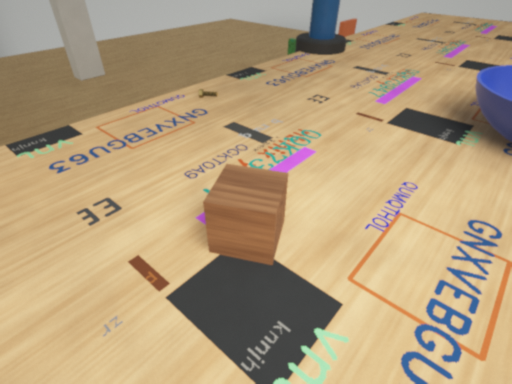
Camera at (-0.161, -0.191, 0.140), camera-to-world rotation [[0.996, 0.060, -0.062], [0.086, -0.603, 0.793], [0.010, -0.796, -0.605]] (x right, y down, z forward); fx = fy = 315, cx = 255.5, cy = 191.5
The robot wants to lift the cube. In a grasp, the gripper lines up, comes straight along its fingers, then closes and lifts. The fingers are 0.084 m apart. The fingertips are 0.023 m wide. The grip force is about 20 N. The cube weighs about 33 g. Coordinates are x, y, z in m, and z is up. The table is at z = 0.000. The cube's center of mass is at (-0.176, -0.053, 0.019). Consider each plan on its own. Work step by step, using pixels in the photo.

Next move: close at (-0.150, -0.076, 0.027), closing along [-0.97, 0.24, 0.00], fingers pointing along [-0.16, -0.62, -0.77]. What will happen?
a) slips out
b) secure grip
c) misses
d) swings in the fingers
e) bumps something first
Open fingertips: (218, 215) and (381, 254)
Their height above the table: 0.027 m
Way in: a finger hits the cube at (222, 171).
Answer: e

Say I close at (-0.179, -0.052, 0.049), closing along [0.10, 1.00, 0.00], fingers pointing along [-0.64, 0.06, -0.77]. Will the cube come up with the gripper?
Open fingertips: (220, 221) and (256, 132)
Their height above the table: 0.049 m
Way in: clear.
Between the pads: nothing. They close 0.005 m short of it.
Answer: No.

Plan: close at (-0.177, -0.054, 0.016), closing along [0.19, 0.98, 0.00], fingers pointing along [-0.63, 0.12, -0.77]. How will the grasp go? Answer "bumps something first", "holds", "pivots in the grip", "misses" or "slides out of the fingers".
Open fingertips: (221, 273) and (265, 178)
Their height above the table: 0.016 m
Way in: clear.
The fingers overlap it by 0.030 m from their tips.
Width at the pads: 0.037 m
Once gripped, the pads press on it head-on.
Weight: about 33 g
Center of mass: (248, 212)
The pads can hold that.
Answer: holds

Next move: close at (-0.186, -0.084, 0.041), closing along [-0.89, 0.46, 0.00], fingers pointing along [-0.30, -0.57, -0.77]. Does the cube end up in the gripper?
Open fingertips: (155, 189) and (301, 257)
Their height above the table: 0.041 m
Way in: clear.
The fingers overlap it by 0.006 m from their tips.
They meet a corner or a slope.
That's too steep for friction to hold.
Answer: No.

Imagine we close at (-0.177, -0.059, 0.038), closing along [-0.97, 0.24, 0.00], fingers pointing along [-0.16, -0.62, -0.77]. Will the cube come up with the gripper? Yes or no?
Open fingertips: (176, 176) and (325, 209)
Their height above the table: 0.038 m
Way in: clear.
The fingers overlap it by 0.009 m from their tips.
Width at the pads: 0.038 m
Once gripped, the pads press on it about 5° from head-on.
Weight: about 33 g
Center of mass: (248, 212)
The pads can hold that.
Answer: Yes

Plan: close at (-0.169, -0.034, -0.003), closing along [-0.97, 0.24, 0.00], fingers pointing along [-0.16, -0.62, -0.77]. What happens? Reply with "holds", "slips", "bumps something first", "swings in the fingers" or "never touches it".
Open fingertips: (204, 205) and (323, 234)
Their height above the table: -0.003 m
Way in: a finger hits the table at (331, 213).
Answer: bumps something first
